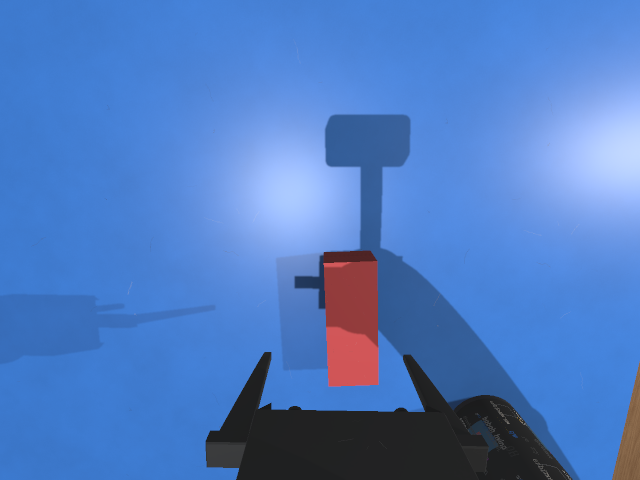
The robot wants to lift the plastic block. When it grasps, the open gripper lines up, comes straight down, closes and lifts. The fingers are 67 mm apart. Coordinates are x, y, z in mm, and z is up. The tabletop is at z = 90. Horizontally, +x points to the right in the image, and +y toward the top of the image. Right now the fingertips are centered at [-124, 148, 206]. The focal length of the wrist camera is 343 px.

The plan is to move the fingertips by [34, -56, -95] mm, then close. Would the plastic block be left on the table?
Yes

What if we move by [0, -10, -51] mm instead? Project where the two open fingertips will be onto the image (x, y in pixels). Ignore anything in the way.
[282, 329] and [384, 331]

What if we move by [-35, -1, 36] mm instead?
[173, 402] and [338, 405]
